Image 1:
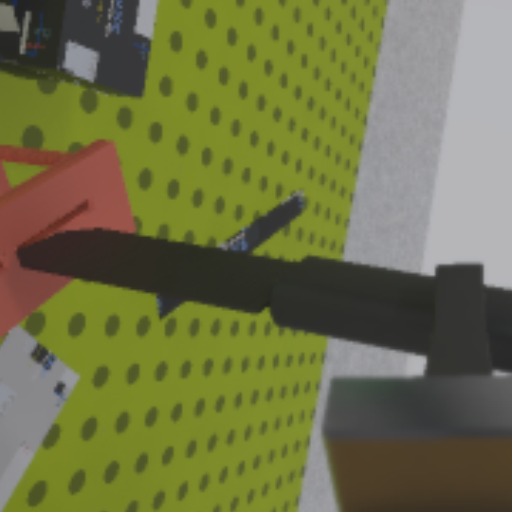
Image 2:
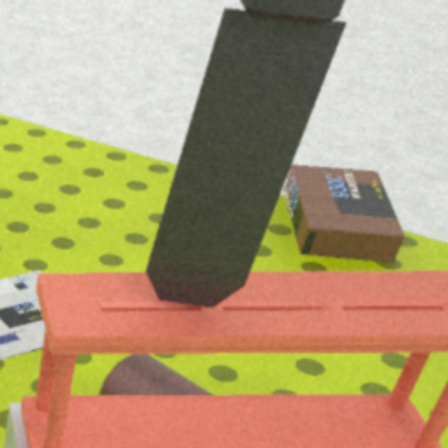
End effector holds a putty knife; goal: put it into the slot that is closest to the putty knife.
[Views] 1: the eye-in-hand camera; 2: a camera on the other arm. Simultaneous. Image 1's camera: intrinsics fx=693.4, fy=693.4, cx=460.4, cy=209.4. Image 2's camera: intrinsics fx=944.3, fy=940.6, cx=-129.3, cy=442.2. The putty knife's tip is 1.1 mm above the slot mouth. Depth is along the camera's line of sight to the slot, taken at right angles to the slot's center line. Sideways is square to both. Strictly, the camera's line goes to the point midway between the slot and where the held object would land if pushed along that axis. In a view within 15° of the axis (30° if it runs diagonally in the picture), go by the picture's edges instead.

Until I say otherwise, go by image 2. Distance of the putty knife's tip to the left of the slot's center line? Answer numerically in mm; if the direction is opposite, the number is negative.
-7.9
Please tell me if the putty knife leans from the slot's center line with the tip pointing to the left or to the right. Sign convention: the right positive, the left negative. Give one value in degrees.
-4
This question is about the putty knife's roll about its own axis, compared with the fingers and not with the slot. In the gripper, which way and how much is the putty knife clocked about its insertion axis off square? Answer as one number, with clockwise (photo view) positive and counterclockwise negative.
15°
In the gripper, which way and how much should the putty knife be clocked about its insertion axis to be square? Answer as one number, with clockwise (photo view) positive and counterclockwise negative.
-15°
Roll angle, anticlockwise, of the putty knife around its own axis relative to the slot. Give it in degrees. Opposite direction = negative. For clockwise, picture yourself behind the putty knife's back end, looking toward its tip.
-9
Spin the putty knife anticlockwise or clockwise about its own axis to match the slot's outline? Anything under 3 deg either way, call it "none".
anticlockwise
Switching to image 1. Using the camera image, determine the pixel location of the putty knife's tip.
(38, 241)
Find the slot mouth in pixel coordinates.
(58, 226)
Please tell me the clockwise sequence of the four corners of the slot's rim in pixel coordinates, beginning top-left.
(19, 248), (89, 200), (92, 208), (22, 256)
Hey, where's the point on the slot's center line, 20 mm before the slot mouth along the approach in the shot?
(122, 236)
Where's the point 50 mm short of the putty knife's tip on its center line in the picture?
(202, 272)
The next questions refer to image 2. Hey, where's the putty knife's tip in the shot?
(186, 303)
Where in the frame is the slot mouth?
(153, 306)
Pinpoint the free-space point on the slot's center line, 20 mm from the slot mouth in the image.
(168, 239)
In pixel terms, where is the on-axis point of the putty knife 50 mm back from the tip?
(248, 120)
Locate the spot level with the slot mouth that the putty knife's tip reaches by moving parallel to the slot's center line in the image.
(185, 307)
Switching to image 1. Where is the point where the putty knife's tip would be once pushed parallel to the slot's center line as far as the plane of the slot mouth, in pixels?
(34, 241)
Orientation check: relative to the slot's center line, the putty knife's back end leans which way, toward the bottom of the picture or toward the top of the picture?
down
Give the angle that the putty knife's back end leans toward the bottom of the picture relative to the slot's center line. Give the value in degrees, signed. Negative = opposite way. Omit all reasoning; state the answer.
2
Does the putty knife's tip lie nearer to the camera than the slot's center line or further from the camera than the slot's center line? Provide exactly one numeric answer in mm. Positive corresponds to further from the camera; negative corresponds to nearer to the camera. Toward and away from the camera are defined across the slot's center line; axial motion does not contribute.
-6.8
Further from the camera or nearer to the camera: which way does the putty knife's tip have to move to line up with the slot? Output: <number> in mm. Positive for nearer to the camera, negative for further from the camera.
-6.8
